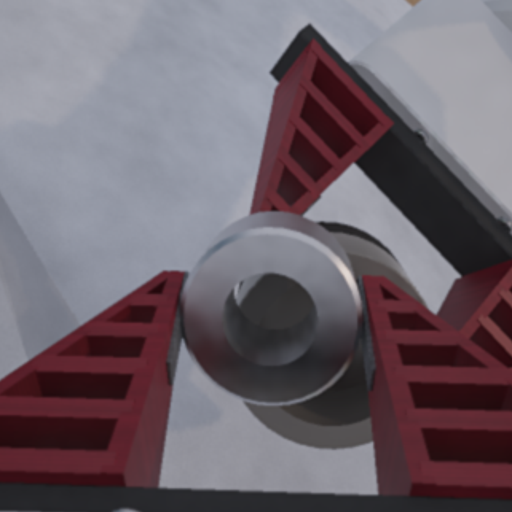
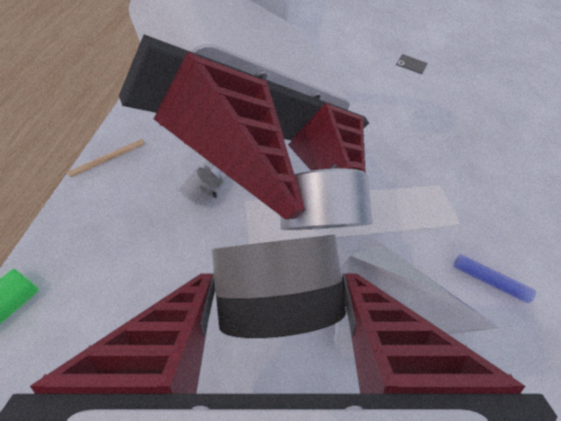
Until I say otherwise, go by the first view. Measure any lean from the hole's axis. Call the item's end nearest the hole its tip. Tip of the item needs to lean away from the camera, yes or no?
No
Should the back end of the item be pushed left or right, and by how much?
Right, 2°
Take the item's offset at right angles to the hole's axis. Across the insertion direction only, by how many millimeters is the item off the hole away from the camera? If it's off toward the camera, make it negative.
-17.2 mm
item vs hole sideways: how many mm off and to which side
11.3 mm, left
